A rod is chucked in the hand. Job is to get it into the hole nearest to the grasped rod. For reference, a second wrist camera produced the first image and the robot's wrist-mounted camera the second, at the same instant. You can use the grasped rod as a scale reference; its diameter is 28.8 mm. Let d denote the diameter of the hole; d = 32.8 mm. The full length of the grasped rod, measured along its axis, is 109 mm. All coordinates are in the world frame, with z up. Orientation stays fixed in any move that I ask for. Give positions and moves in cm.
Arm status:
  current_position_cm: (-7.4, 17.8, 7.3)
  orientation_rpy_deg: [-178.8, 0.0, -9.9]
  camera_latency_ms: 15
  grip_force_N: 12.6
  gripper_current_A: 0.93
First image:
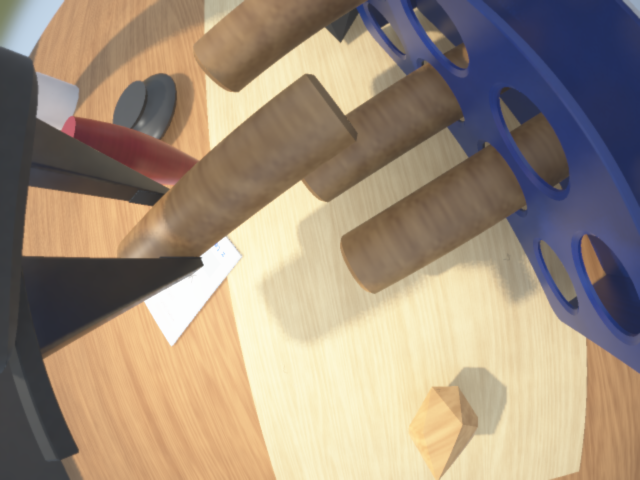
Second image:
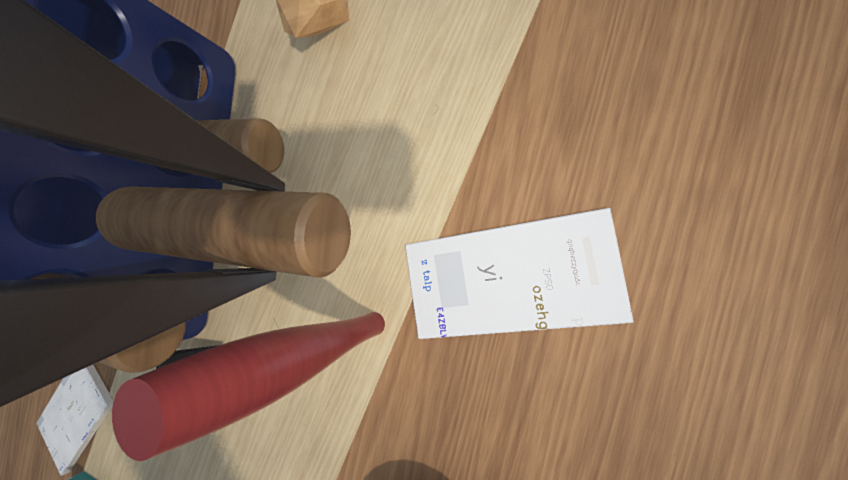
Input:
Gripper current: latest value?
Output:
0.93 A
